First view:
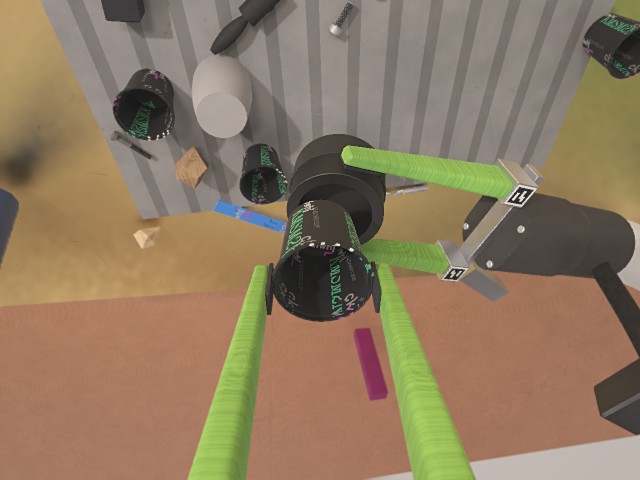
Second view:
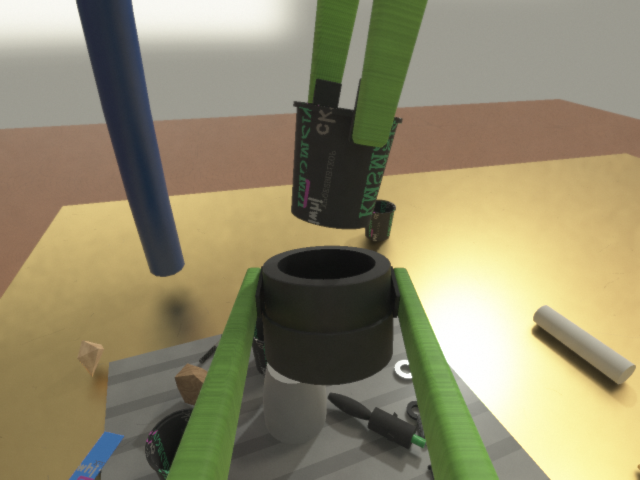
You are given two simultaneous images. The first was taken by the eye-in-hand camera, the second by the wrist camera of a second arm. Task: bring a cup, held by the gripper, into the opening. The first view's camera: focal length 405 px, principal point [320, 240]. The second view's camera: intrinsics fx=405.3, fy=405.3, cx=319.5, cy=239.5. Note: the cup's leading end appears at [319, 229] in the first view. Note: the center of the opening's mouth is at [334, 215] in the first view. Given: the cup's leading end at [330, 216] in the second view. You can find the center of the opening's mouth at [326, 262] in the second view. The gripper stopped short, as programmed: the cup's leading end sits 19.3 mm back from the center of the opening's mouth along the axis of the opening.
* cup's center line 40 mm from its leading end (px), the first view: [322, 275]
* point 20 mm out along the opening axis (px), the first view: [331, 237]
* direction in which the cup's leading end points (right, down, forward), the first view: [-0.03, -0.55, 0.83]
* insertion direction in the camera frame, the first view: [0.10, -0.67, 0.74]
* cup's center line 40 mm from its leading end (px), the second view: [345, 125]
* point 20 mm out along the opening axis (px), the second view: [325, 218]
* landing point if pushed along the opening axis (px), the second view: [331, 257]
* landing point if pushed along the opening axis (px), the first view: [323, 207]
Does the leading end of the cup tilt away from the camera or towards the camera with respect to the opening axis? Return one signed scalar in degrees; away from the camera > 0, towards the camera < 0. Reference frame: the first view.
9.1
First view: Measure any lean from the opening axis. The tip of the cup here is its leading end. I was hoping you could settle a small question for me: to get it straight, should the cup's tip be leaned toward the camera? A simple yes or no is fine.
Yes
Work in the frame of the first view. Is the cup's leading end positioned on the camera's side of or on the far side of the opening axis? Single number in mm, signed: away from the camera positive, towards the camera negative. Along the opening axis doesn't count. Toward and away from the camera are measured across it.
-4.4
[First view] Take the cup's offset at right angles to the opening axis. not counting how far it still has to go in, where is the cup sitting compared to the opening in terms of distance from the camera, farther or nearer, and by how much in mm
nearer, 4.4 mm
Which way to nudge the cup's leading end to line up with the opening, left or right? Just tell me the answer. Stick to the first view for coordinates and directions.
right
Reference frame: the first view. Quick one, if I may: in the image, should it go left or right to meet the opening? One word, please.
right
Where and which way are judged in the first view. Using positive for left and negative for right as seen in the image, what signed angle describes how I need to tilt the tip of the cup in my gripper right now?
-6.8°
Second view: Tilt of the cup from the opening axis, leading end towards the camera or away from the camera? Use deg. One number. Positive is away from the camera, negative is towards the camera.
4.4
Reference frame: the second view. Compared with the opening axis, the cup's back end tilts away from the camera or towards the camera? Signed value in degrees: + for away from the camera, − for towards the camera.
-4.4
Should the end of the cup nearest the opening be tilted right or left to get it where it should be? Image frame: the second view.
right
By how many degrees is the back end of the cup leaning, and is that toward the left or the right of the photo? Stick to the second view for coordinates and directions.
10.5°, toward the right.
